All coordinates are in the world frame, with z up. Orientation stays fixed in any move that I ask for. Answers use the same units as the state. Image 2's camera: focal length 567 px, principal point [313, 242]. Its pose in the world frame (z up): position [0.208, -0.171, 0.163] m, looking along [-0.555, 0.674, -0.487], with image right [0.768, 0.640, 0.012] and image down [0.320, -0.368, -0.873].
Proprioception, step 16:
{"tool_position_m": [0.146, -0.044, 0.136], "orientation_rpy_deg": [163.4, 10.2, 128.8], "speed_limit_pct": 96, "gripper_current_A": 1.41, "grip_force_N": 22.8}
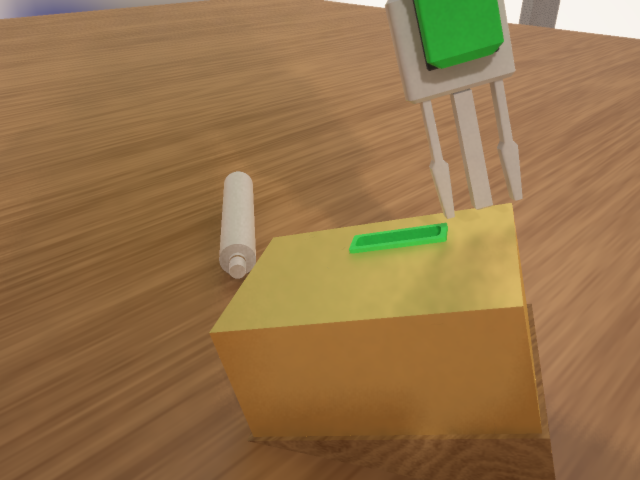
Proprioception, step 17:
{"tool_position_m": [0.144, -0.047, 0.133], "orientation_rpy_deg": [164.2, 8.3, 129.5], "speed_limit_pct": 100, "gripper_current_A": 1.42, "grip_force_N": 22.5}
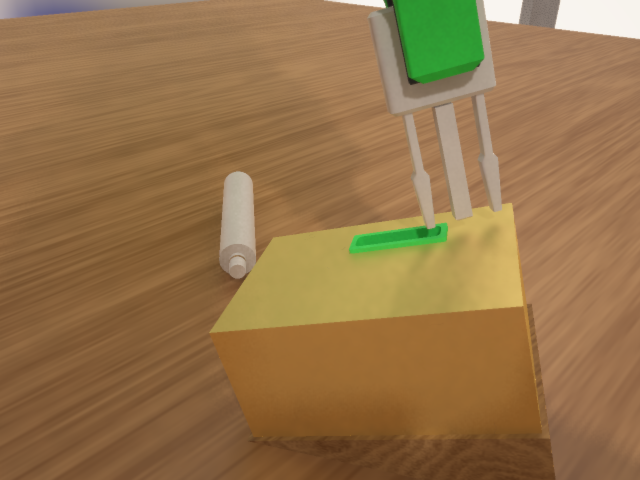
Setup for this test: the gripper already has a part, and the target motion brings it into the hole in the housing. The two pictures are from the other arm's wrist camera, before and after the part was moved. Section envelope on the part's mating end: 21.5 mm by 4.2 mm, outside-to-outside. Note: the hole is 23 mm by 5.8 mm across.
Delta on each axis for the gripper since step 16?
[-0.002, -0.003, -0.003]
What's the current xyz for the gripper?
[0.144, -0.047, 0.133]
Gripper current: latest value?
1.42 A
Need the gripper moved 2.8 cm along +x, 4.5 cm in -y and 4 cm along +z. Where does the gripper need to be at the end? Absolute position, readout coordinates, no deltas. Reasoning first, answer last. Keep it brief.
Now at [0.144, -0.047, 0.133]
Move by [0.028, -0.045, 0.040]
x: 0.144 + 0.028 = 0.172
y: -0.047 - 0.045 = -0.092
z: 0.133 + 0.040 = 0.173
Final answer: [0.172, -0.092, 0.173]
